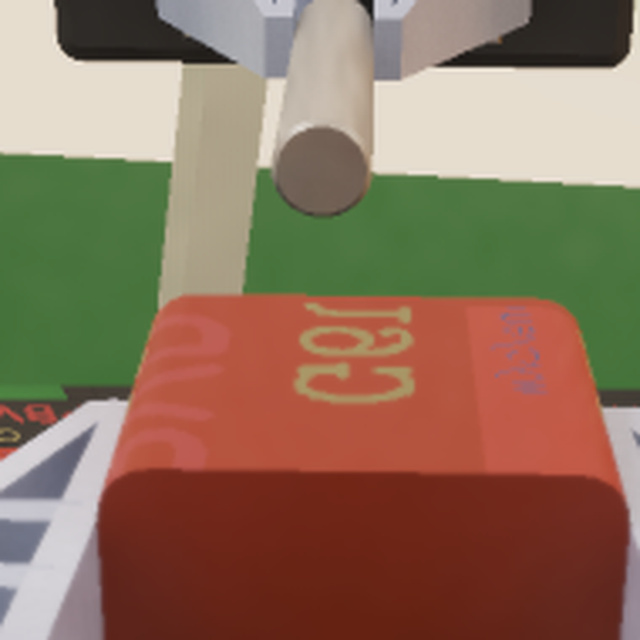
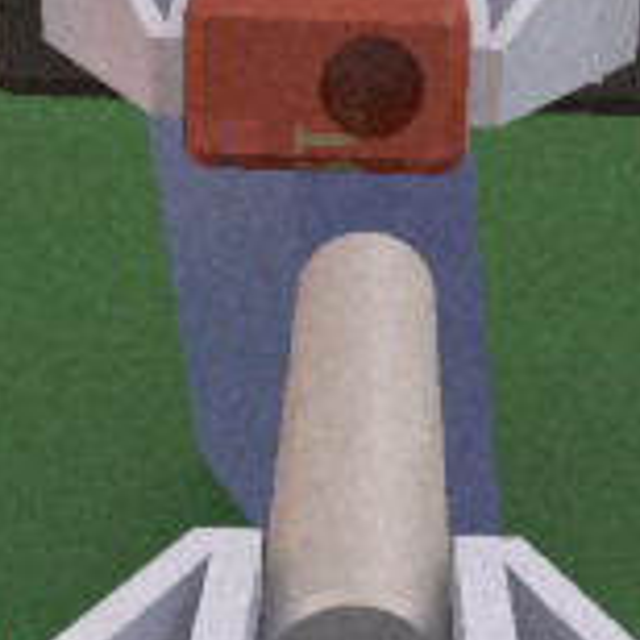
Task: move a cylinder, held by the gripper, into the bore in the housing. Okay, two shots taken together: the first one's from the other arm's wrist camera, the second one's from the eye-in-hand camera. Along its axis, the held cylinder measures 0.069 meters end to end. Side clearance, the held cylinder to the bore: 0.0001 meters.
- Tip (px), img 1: [321, 170]
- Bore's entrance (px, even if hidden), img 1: [298, 402]
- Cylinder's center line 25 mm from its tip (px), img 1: [327, 112]
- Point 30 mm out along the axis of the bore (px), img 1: [310, 269]
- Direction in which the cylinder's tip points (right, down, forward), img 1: [0.00, 0.43, -0.90]
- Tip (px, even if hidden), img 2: [365, 296]
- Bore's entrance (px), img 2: [372, 88]
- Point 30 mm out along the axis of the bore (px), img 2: [369, 157]
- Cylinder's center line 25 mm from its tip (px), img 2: [362, 402]
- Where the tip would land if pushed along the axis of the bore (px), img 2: [371, 105]
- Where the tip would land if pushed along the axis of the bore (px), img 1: [297, 424]
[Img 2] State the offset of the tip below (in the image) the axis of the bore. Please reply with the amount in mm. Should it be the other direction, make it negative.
1.9
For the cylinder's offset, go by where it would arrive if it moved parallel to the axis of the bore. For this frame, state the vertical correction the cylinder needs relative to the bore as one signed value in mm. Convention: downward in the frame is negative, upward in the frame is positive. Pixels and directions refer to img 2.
+1.9 mm
